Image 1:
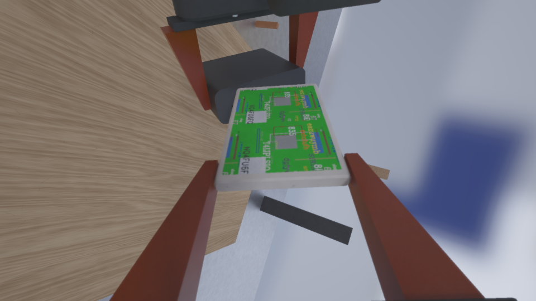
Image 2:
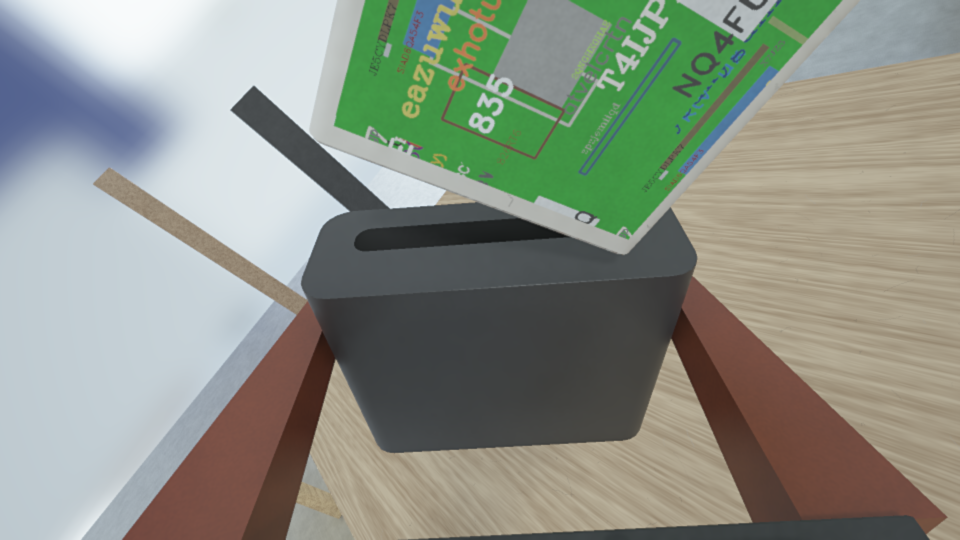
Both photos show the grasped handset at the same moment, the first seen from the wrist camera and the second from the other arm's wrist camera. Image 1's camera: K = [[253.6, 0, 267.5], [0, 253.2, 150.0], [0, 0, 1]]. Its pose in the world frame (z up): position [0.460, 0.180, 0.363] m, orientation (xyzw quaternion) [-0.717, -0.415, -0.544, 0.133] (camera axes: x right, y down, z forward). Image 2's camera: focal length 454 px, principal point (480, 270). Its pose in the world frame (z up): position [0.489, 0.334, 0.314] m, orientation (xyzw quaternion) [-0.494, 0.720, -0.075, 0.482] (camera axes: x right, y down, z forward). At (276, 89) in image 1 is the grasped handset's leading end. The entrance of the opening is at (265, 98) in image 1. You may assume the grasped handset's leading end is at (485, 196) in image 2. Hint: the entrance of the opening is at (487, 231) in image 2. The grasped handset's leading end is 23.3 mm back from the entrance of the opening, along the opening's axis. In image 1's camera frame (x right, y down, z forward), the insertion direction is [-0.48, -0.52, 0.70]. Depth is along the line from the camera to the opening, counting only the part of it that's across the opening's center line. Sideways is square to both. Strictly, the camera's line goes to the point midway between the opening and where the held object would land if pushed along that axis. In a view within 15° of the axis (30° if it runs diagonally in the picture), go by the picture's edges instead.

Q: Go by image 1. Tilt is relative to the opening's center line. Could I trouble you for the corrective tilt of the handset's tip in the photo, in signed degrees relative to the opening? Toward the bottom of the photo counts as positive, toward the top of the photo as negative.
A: +20°
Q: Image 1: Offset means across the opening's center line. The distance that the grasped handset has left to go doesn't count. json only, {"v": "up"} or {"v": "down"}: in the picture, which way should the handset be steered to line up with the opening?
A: {"v": "down"}
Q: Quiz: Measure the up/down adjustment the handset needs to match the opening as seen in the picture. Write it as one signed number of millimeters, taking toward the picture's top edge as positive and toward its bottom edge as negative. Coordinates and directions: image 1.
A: -12.3 mm
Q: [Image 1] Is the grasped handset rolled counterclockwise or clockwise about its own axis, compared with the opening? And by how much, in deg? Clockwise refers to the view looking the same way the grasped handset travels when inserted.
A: 0°
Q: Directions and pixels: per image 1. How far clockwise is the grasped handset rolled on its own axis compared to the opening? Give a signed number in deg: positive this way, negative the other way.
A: 0
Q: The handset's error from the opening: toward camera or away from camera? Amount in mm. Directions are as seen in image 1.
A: Toward camera, 13.4 mm.
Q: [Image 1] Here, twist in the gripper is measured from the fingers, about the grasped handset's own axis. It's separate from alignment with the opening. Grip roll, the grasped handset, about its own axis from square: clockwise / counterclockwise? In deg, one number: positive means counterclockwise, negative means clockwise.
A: 0
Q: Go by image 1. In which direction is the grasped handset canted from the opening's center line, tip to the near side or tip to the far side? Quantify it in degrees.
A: far side, 22°
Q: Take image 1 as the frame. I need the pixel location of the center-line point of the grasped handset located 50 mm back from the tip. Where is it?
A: (278, 118)
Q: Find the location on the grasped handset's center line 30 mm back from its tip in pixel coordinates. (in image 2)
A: (563, 57)
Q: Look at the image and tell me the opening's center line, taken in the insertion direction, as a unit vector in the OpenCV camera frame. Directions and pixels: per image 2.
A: [0.07, 0.73, 0.68]
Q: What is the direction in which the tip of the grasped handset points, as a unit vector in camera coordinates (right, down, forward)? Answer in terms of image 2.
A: [-0.42, 0.66, 0.63]
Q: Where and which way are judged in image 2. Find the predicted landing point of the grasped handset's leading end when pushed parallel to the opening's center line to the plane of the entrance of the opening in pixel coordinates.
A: (491, 278)
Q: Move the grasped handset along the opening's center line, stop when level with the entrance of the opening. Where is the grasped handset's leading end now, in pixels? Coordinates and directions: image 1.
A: (264, 80)
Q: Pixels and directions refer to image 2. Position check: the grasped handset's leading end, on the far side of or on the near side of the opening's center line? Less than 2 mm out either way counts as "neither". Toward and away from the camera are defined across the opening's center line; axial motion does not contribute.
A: near side
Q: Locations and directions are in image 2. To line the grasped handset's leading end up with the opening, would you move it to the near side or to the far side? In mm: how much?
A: far side, 18.2 mm
